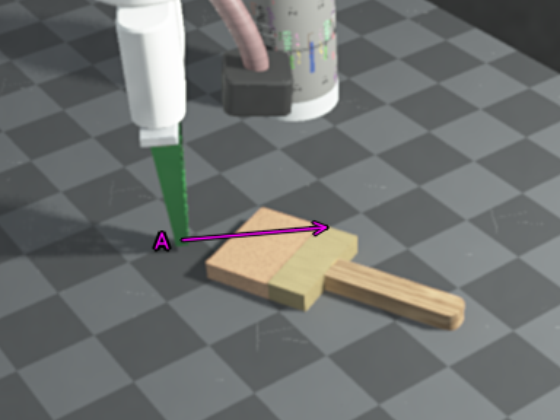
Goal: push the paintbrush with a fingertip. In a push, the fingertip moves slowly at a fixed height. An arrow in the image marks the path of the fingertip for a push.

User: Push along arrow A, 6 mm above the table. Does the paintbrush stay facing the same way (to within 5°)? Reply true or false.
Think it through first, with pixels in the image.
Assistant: The push goes from (182, 240) to (325, 227).
In the image, it goes mostly right.
The center of mass is at (317, 268).
The push's line passes above the center of mass.
Pushing right, above the center of mass, turns it clockwise.
Answer: false
